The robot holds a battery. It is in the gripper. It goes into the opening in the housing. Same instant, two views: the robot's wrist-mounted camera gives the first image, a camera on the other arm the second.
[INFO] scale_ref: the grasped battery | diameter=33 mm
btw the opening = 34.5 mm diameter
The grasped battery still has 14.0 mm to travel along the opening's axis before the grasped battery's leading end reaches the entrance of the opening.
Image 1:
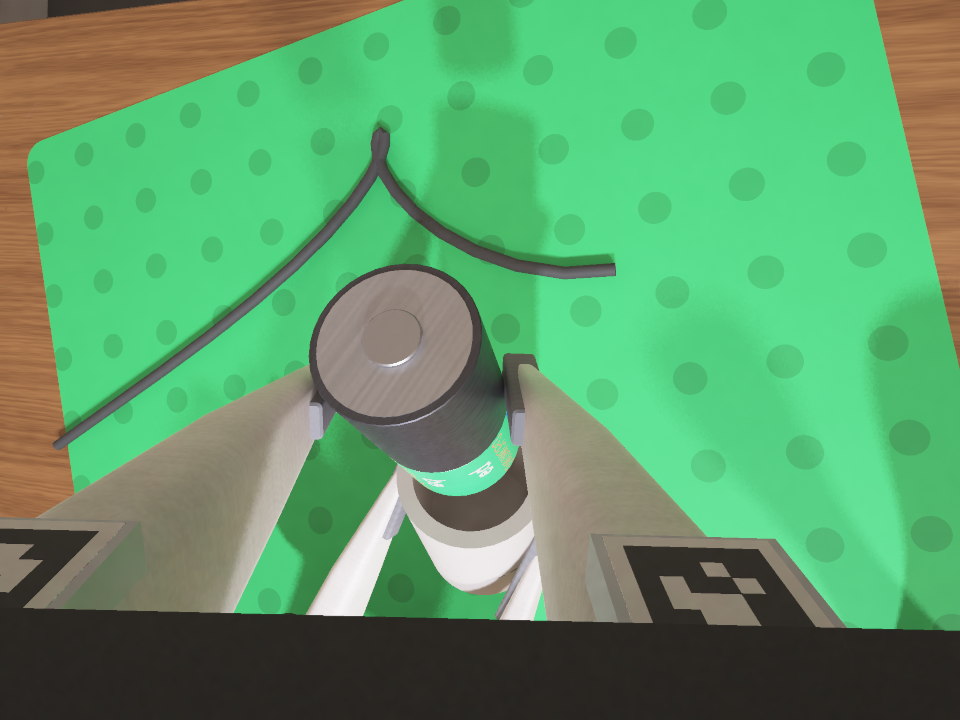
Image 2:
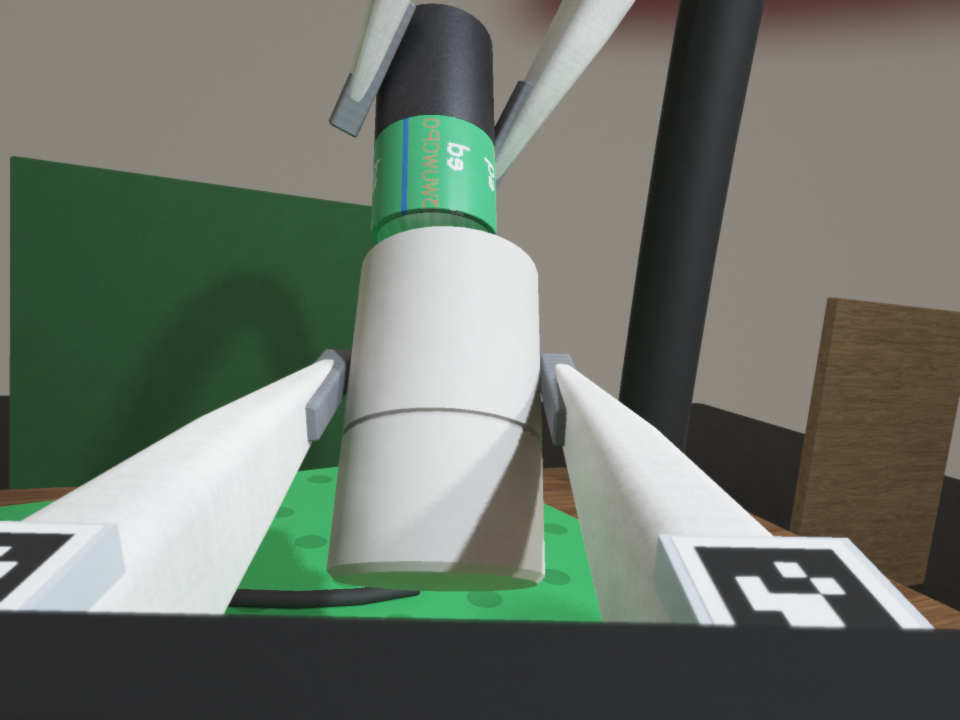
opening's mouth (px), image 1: (472, 471)
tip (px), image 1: (459, 435)
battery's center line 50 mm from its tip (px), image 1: (409, 363)
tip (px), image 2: (434, 240)
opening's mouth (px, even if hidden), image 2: (450, 280)
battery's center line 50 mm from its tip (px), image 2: (435, 81)
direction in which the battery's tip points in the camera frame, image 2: [0.01, 0.96, -0.27]
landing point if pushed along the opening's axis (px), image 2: (431, 285)
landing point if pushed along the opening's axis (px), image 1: (464, 454)
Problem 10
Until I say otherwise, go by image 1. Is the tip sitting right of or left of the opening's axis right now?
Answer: left
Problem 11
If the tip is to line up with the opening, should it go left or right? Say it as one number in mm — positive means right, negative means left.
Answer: 1.3
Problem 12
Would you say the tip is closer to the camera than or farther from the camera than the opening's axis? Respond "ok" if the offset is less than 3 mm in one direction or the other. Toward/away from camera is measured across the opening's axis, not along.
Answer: farther
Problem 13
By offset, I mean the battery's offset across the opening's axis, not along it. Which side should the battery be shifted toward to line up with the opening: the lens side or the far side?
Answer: the lens side
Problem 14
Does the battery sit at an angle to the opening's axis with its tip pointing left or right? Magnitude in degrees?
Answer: right, 7.8°
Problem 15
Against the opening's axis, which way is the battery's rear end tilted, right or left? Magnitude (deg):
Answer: left, 7.8°
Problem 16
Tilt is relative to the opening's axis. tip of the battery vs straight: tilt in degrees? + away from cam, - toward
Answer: +5.1°
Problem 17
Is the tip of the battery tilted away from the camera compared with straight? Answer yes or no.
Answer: yes
